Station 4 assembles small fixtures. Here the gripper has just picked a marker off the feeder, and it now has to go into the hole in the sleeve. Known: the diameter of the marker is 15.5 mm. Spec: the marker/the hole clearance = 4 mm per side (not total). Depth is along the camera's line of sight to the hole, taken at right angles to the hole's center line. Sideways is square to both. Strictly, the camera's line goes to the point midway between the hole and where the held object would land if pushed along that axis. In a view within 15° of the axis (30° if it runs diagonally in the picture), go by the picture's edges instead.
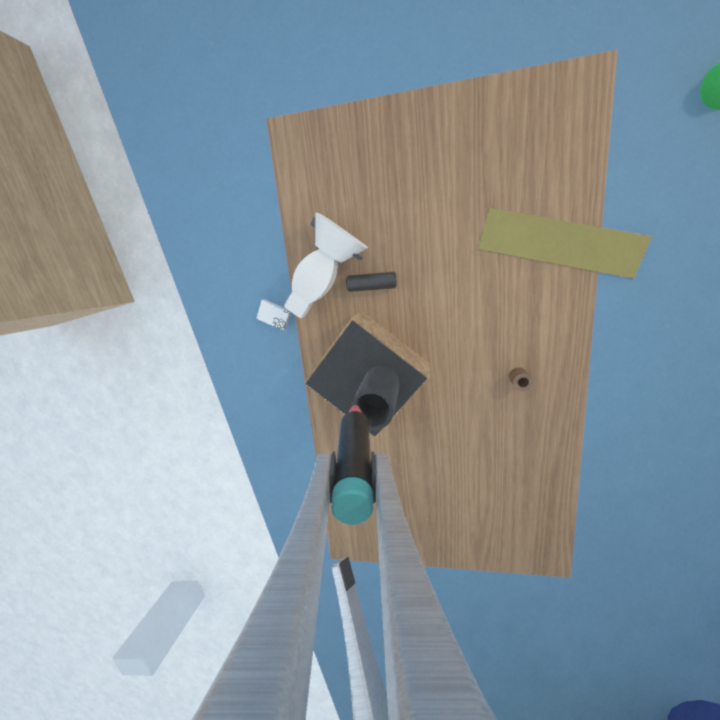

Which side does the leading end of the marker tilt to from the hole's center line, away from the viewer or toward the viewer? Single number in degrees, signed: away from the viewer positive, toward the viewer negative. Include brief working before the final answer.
Leading end at [355, 404]
50 mm back along its center line: [354, 446]
If it were straight, that would be at [335, 445]
The difference has a component of 5.7 px toward the viewer
At about 1.77 px/mm, that's 5.7 / 1.77 = 3.2 mm
Its back end leans asin(3.2 / 50) = 4° that way, so its leading end points away from the viewer
Final answer: 4
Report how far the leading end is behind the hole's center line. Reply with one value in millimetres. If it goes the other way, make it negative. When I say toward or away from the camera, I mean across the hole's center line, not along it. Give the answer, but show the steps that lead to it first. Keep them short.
Leading end at [355, 404], hole at [371, 410]
Gap along the axis ≈ 11.5 mm
Pushed straight in, it lands at [358, 397]
Its miss has a component of 6.9 px toward the viewer
Scale that way ≈ 1.38 px/mm
Offset = 6.9 / 1.38 = 5.0 mm
Final answer: -5.0
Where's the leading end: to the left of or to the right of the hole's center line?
Left
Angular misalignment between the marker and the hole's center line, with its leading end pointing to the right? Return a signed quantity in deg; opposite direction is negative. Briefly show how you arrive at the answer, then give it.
Leading end at [355, 404]
50 mm back along its center line: [354, 446]
If it were straight, that would be at [335, 445]
The difference has a component of 17.4 px to the right
At about 2.05 px/mm, that's 17.4 / 2.05 = 8.5 mm
Its back end leans asin(8.5 / 50) = 10° that way, so its leading end points to the left
Final answer: -10
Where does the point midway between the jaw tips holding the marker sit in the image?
[353, 464]
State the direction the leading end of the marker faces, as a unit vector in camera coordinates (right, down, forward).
[0.00, -0.28, 0.96]
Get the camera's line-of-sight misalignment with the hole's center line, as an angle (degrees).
26
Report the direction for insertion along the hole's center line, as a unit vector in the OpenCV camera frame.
[0.18, -0.28, 0.94]
